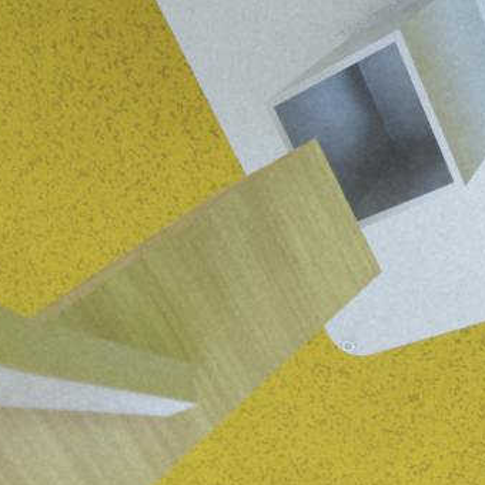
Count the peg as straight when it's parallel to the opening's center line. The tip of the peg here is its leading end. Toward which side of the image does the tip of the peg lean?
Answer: Right

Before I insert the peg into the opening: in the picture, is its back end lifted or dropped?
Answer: Dropped

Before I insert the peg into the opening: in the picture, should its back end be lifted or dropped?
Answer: Lifted

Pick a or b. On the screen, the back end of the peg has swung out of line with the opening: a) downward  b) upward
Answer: a

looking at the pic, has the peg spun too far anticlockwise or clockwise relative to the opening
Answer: anticlockwise

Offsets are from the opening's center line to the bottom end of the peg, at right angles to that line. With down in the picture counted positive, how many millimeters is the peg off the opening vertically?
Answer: 11 mm

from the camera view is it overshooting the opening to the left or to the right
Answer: to the left

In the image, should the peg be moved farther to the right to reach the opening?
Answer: Yes

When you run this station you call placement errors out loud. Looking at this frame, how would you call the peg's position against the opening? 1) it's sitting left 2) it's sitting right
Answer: 1
